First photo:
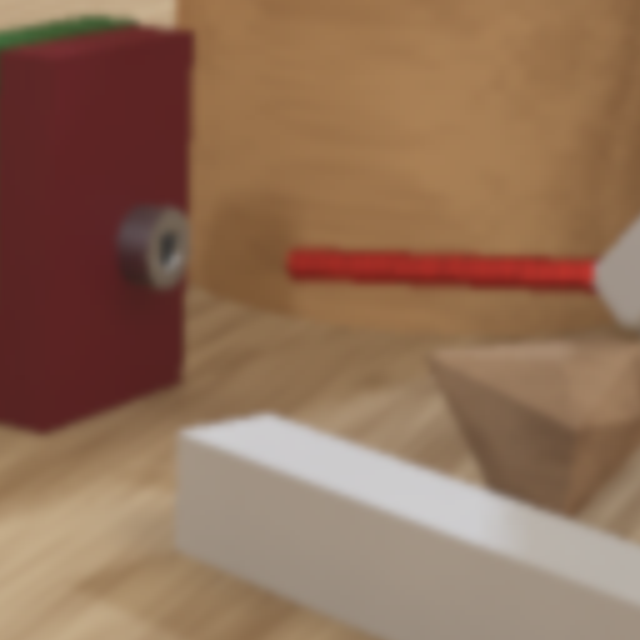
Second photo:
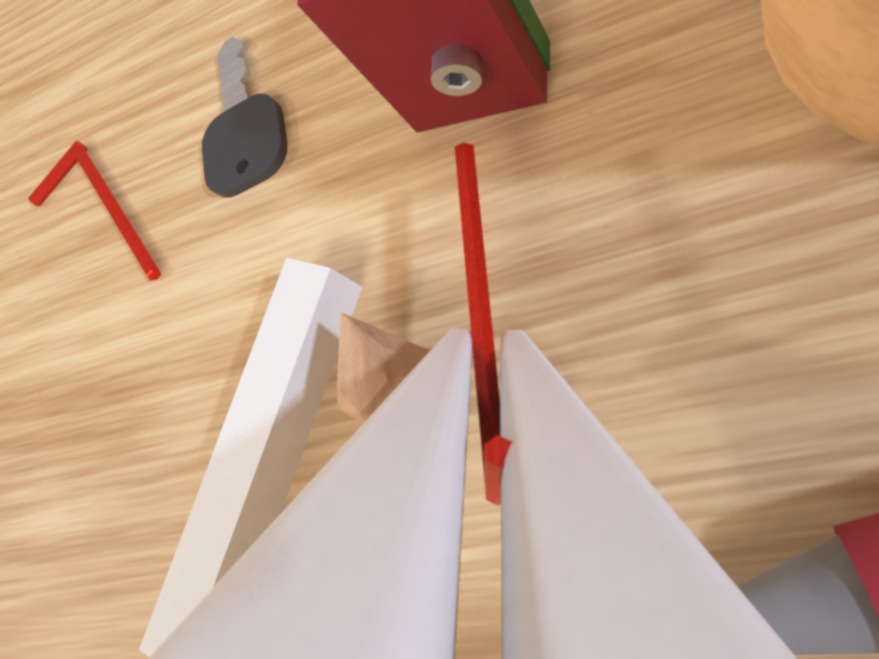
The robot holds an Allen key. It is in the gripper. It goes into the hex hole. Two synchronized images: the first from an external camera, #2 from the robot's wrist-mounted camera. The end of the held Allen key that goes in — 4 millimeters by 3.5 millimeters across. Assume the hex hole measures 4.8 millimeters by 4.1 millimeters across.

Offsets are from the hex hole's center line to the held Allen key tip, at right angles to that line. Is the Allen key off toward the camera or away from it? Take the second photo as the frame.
toward
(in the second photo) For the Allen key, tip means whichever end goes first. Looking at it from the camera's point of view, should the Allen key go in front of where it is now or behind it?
behind
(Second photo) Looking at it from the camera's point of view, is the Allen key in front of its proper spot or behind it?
front
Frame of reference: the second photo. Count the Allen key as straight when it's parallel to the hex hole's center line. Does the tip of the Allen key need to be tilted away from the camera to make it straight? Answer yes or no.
no
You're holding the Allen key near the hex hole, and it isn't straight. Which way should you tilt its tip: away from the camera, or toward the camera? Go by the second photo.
toward
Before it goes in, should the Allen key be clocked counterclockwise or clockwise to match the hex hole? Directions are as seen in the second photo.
counterclockwise
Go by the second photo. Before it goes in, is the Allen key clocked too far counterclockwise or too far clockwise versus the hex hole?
clockwise
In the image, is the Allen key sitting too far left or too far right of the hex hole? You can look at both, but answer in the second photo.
Right
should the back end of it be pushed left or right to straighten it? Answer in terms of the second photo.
left
